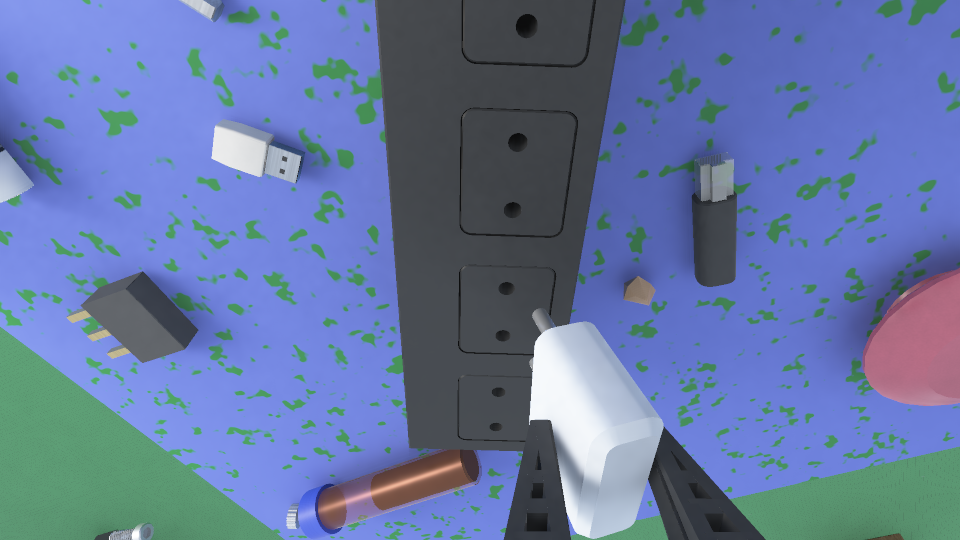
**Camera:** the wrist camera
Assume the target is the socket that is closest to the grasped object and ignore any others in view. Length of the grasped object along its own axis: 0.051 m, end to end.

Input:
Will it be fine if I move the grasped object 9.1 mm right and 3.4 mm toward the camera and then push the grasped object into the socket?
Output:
Not yet. That move goes the wrong way. Tilt the grasped object's rear end 16.5° left, pivoting on its tip. Twist it 2.4° clockwise, as seen from its rear end. Shift the grasped object 9.1 mm left and 3.4 mm toward the camera. Then slide it straight in.
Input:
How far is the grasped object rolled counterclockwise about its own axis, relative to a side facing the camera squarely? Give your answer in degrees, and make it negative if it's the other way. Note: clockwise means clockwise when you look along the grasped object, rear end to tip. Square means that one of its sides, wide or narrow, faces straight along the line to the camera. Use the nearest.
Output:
-23.9
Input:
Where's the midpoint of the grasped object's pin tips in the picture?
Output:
(536, 337)
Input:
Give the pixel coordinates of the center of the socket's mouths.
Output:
(504, 313)
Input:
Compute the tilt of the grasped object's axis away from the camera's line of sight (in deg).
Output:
47.7°
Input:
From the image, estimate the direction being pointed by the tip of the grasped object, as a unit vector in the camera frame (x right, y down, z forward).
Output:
[-0.28, -0.54, 0.80]
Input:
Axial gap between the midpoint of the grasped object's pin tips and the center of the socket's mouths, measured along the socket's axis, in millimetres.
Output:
8.3 mm
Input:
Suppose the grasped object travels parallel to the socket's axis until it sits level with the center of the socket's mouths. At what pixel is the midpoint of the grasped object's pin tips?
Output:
(534, 319)
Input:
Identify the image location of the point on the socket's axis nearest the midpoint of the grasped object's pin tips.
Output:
(505, 331)
